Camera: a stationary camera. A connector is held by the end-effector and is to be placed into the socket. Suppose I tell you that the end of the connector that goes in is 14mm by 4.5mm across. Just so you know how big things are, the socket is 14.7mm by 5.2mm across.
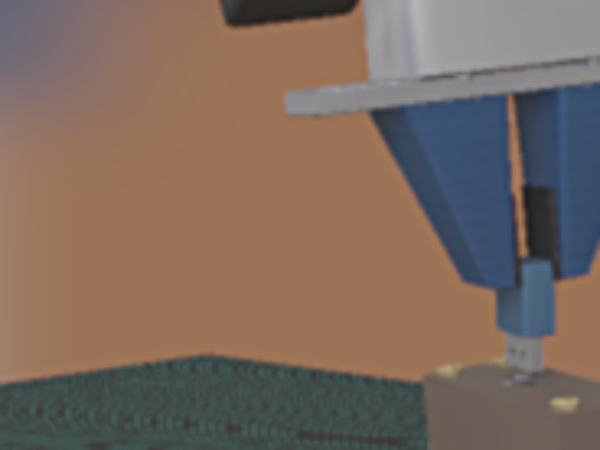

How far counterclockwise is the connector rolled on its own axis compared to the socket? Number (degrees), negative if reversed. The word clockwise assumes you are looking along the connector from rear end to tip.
-4
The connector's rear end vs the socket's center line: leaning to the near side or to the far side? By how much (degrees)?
1° to the far side
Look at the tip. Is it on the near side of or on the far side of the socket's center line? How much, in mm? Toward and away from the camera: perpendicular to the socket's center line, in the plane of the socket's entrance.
Unclear from this view: probably between 0 mm and 17 mm to the far side. I'd look again from closer, or from another side.
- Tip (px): (527, 368)
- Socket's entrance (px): (527, 379)
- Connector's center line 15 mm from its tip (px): (525, 308)
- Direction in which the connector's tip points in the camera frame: [0.05, 0.99, 0.11]
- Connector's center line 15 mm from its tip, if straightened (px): (522, 308)
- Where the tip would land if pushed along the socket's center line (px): (527, 376)
